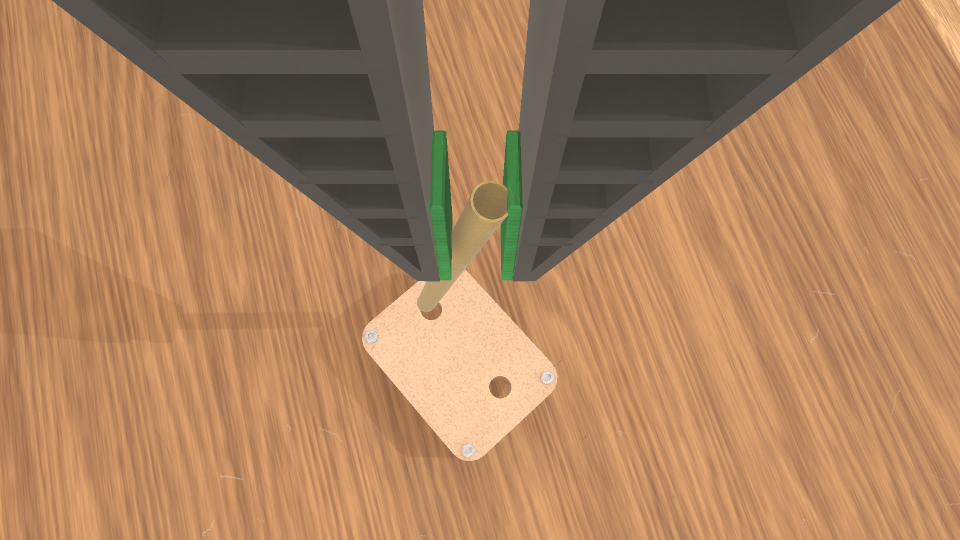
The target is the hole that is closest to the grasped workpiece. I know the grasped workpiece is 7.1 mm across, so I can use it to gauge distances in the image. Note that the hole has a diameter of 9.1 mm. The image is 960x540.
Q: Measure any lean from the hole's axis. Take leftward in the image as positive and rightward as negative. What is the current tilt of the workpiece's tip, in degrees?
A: 9°
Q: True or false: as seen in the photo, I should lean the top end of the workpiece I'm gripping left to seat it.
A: True
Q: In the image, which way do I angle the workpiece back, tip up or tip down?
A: Tip down
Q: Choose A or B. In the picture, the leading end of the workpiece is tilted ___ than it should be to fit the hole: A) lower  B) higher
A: B
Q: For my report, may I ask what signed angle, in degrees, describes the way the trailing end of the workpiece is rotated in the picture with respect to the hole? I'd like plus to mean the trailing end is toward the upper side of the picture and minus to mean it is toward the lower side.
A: -6°
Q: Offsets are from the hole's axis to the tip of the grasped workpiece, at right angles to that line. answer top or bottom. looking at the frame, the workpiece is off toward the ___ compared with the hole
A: bottom
